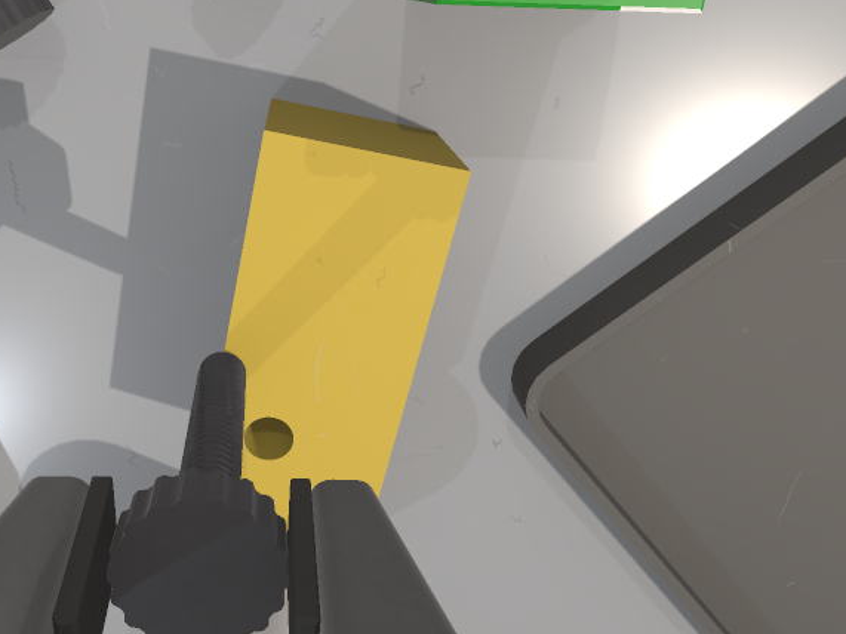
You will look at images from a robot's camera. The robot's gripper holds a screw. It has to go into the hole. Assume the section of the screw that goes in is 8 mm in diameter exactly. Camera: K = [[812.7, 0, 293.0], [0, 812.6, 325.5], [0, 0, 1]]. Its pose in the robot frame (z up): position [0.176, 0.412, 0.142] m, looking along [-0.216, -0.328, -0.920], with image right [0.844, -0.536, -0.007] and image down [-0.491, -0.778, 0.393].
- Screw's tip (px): (222,372)
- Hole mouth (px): (268,438)
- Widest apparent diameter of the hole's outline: 50 px
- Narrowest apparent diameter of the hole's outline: 43 px
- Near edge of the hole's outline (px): (271,417)
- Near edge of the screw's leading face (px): (224,351)
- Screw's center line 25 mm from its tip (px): (213,445)
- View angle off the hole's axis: 31°
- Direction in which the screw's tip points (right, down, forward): [-0.04, -0.35, 0.94]
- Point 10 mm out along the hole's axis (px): (266,471)
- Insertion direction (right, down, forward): [0.01, -0.39, 0.92]
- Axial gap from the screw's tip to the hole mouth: 0.4 mm
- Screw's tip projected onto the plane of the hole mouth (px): (222,371)
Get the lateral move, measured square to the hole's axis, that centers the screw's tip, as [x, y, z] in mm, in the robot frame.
[-0.6, -14.9, 0.0]
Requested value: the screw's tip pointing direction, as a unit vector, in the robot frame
[-0.06, -0.02, -1.00]
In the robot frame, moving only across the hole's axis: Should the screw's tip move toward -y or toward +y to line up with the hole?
-y
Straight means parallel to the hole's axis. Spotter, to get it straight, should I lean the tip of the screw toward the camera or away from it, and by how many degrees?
Toward the camera, 3°
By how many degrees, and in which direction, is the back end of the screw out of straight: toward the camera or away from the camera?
3°, toward the camera
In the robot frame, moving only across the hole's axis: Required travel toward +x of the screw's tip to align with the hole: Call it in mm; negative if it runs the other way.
-0.6
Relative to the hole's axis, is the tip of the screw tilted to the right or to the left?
Left
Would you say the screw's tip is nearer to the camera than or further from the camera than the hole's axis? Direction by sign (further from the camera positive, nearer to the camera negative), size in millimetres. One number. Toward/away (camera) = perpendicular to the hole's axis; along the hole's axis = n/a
-11.8
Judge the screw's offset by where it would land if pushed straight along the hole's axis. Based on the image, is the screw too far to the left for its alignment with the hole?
Yes
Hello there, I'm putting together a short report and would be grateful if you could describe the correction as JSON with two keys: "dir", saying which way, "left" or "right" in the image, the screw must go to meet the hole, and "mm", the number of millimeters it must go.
{"dir": "right", "mm": 9.1}
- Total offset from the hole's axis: 14.9 mm
